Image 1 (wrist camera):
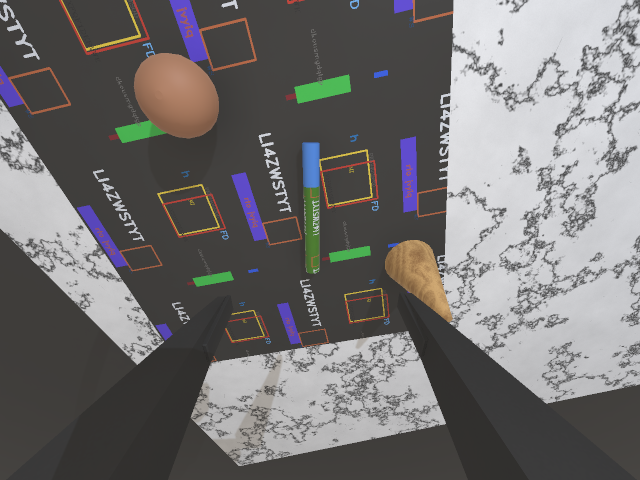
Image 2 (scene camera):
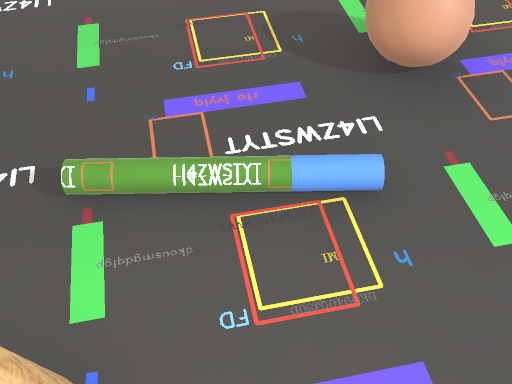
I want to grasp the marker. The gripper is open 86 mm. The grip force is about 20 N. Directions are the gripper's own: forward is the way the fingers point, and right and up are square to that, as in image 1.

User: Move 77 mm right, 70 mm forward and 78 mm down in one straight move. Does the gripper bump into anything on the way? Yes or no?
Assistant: Yes
